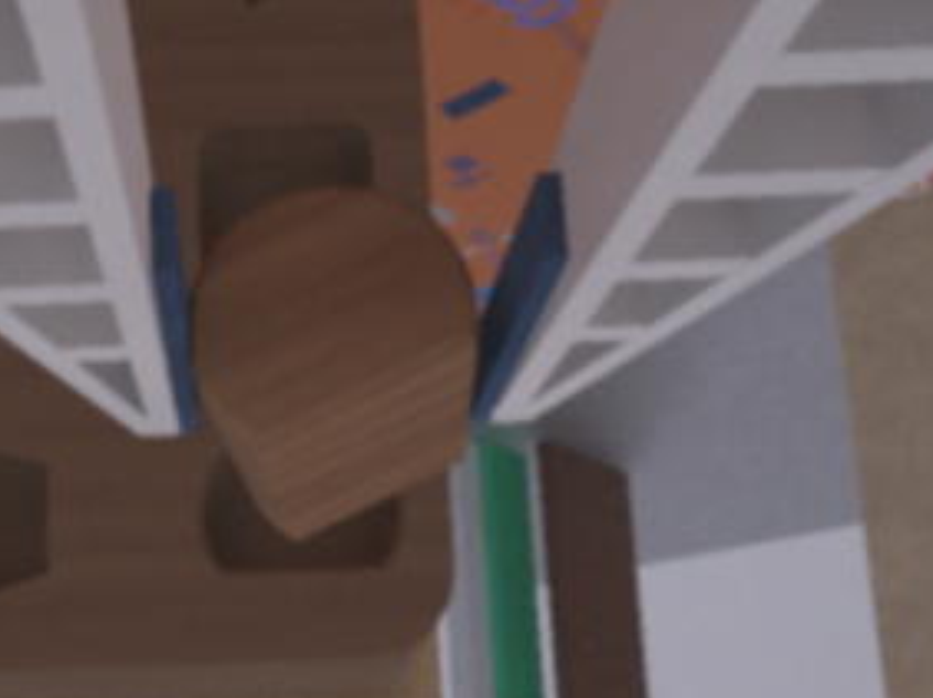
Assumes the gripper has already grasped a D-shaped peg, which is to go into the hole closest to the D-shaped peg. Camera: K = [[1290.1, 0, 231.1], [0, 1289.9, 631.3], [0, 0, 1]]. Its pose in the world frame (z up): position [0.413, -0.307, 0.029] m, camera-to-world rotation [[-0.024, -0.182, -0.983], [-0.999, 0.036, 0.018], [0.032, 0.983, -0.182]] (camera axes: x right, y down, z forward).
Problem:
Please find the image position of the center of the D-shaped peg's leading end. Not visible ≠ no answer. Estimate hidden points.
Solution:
(352,447)

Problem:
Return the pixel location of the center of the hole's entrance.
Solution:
(299,508)

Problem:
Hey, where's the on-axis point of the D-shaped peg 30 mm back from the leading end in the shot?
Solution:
(335,354)

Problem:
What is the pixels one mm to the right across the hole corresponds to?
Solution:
7.1

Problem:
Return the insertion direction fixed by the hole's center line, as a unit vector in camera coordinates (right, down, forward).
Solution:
[0.02, 0.18, 0.98]

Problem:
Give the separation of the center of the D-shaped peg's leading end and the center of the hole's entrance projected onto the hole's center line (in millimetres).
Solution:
31.2 mm

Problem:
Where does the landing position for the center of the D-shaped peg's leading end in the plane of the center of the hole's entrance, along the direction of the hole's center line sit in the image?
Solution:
(337,519)

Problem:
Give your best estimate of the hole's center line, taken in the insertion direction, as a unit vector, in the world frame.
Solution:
[-1.00, 0.00, 0.00]

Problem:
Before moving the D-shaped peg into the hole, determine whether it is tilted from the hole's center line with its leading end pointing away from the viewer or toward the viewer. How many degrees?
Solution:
away, 3°

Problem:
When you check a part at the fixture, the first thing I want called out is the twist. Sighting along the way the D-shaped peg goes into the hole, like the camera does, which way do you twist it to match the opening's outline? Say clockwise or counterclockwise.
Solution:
clockwise

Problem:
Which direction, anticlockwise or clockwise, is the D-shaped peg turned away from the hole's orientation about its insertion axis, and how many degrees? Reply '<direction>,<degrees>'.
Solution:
anticlockwise,23

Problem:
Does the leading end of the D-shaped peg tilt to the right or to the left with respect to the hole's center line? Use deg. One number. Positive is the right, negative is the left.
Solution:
7

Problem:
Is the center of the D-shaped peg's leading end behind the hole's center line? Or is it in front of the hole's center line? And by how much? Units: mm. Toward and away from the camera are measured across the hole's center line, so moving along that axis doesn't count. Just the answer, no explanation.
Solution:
in front, 0.7 mm

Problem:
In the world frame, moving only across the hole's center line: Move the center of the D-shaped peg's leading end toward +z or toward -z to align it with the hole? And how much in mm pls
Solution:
-z, 1.7 mm

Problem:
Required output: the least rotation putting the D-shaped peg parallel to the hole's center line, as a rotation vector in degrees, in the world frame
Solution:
[0, 1, -7]

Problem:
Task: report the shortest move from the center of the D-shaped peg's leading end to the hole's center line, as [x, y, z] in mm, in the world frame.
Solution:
[0.0, 5.2, -1.7]
